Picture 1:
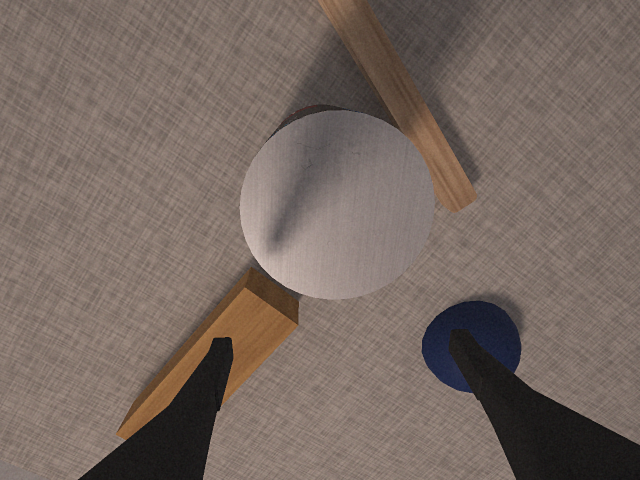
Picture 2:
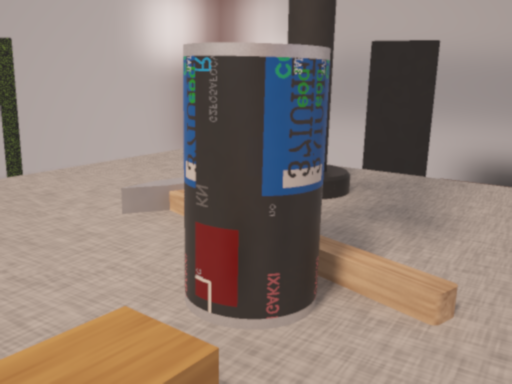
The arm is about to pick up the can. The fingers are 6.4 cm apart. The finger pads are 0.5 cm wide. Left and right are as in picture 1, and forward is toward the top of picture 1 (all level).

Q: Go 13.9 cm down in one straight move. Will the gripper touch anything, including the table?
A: Yes.
